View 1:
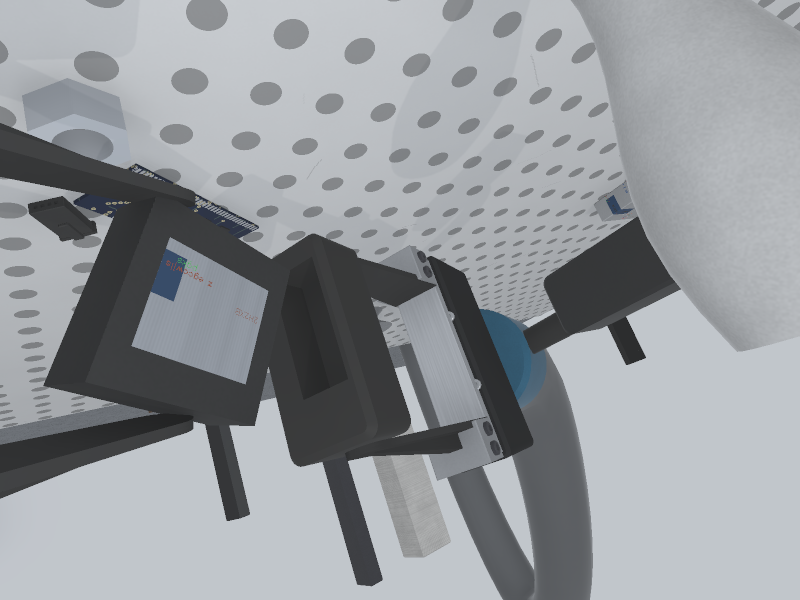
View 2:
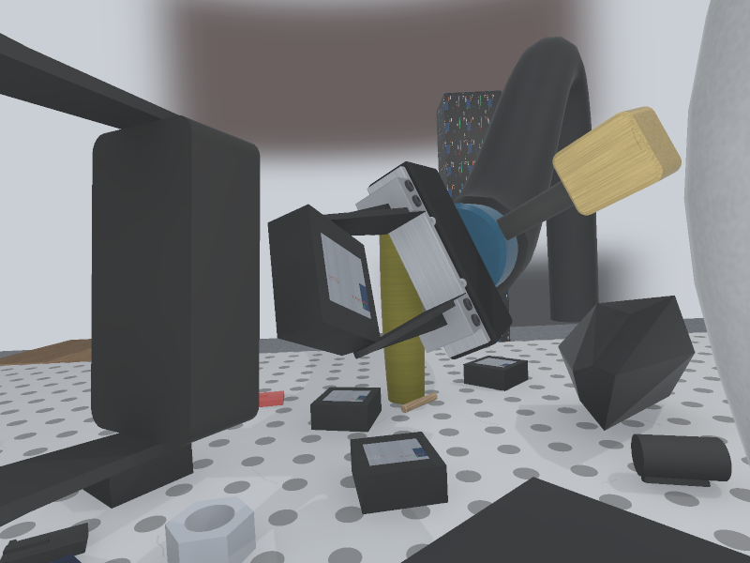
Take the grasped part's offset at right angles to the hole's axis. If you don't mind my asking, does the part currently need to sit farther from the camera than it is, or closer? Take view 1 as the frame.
farther
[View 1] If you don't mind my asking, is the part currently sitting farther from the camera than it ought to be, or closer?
closer
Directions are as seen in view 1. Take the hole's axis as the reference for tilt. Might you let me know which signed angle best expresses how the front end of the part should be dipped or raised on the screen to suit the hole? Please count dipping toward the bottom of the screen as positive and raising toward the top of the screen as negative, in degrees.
-14.4°
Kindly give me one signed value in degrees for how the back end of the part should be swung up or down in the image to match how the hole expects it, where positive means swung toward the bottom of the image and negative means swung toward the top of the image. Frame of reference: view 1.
+14.4°
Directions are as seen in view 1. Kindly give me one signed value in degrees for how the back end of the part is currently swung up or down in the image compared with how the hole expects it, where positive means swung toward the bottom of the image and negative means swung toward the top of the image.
-14.4°
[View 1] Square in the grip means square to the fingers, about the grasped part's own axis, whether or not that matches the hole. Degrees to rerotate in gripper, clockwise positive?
+7.7°
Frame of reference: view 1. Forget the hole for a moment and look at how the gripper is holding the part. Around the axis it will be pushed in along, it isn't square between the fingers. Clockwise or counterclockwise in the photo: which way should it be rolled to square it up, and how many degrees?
clockwise, 7.7 degrees
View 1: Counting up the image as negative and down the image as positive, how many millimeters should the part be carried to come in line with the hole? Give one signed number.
-6.7 mm
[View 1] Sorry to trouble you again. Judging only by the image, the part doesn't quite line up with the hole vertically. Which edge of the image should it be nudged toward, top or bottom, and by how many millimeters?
Top, 6.7 mm
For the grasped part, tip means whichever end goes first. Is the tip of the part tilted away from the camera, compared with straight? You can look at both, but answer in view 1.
No
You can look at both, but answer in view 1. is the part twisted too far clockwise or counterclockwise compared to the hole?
clockwise
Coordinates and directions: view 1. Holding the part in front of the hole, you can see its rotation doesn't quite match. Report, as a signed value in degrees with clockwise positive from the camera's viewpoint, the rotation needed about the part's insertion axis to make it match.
-19.2 degrees
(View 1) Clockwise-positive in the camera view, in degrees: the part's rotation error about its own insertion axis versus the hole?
19.2°
